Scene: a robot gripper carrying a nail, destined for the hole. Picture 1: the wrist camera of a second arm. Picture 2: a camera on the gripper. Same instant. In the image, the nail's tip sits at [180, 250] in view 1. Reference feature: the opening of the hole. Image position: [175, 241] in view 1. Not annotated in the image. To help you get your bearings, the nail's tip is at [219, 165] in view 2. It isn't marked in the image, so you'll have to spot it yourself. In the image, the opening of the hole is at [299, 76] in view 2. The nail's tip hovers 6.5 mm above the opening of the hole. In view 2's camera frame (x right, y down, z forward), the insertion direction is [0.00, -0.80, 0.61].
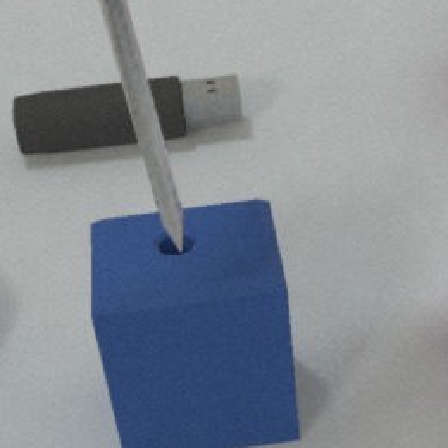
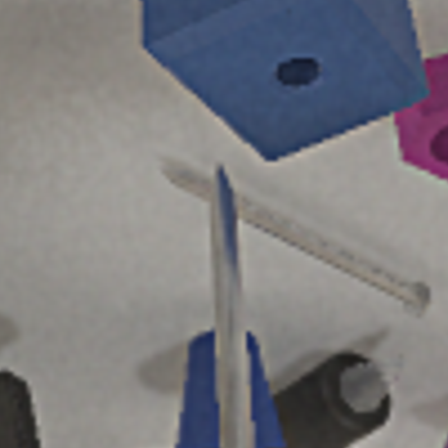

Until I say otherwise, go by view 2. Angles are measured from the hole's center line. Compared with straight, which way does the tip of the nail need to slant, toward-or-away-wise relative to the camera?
Toward the camera
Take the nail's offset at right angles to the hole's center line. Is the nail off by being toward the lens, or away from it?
Away from the lens, 5.8 mm.
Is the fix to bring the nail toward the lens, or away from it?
Toward the lens, 5.8 mm.
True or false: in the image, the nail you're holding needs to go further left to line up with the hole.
False
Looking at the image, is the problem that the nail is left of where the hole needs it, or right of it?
It's left of it.
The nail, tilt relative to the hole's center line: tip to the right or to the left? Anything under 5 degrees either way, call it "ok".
ok
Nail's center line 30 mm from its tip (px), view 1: [121, 35]
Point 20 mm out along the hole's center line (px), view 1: [155, 116]
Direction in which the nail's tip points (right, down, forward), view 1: [0.18, 0.74, 0.64]
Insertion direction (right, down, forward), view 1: [0.08, 0.73, 0.68]
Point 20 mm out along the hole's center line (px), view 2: [319, 233]
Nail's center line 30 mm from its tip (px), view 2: [234, 404]
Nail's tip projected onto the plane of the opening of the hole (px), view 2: [215, 117]
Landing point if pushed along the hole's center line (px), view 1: [187, 289]
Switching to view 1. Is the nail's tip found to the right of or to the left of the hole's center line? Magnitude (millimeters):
Right, 0.5 mm
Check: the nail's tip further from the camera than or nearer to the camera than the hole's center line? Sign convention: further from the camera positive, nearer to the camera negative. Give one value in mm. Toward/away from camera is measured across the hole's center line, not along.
-11.3
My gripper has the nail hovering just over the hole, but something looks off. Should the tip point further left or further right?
Further left.
